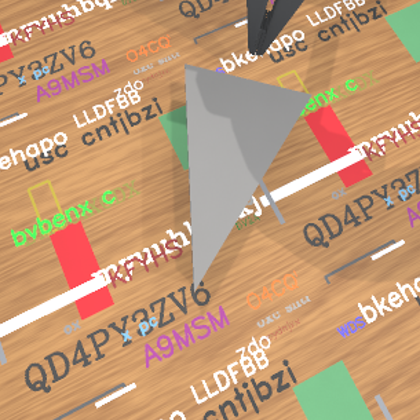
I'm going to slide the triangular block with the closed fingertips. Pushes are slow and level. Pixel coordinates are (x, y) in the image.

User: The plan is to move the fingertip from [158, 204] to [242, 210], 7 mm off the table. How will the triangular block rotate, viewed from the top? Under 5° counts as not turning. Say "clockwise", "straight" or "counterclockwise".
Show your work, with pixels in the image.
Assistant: In the image, it goes mostly right.
The center of mass is at [227, 156]. Projected to the push's height, it's at [224, 163].
The push's line passes below the center of mass.
Pushing right, below the center of mass, turns it counterclockwise.
Answer: counterclockwise
